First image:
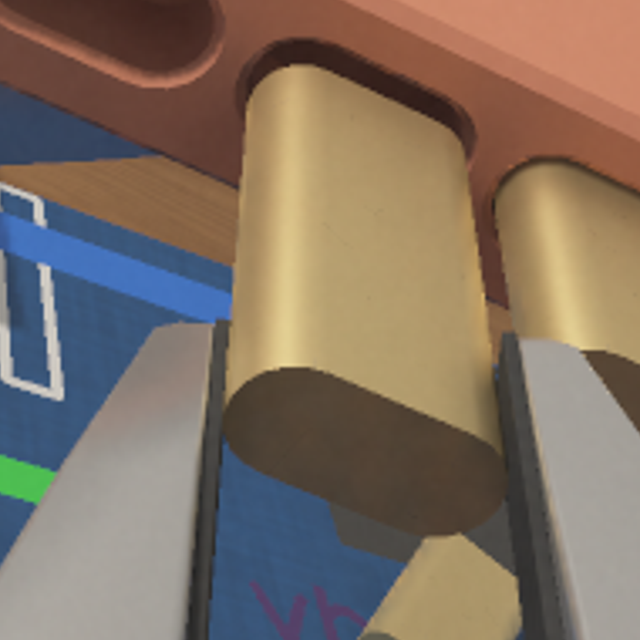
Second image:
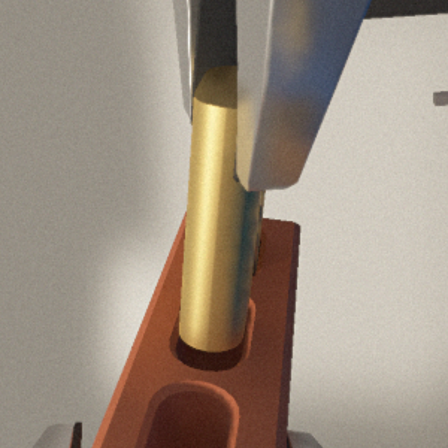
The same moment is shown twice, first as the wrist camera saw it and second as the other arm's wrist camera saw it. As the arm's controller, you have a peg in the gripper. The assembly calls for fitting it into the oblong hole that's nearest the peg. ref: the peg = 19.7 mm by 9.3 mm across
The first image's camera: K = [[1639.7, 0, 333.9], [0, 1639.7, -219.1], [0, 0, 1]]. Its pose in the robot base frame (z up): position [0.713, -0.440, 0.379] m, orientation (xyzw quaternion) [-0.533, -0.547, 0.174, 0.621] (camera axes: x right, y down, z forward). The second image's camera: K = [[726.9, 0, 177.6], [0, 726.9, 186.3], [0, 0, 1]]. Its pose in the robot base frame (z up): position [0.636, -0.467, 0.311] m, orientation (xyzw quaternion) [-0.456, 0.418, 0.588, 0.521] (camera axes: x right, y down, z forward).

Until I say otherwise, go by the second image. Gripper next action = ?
It's lined up and straight, so push it straight in.
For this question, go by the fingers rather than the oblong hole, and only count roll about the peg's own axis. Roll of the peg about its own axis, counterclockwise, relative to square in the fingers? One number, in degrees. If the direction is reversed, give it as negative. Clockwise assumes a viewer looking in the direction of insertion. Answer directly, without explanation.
-25
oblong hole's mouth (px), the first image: (357, 121)
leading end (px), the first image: (356, 138)
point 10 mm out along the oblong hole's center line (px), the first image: (359, 192)
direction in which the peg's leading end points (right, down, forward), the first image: [-0.01, -0.38, 0.93]
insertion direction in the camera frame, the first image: [-0.01, -0.38, 0.93]
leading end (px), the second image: (216, 311)
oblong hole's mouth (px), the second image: (214, 324)
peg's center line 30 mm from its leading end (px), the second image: (232, 122)
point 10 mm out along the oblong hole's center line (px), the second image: (219, 267)
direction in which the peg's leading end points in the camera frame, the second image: [-0.05, 0.91, 0.42]
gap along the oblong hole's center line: 2.4 mm
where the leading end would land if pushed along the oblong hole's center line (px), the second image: (214, 324)
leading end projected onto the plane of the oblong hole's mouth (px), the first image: (356, 121)
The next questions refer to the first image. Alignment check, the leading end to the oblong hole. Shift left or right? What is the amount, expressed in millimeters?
right, 0.1 mm
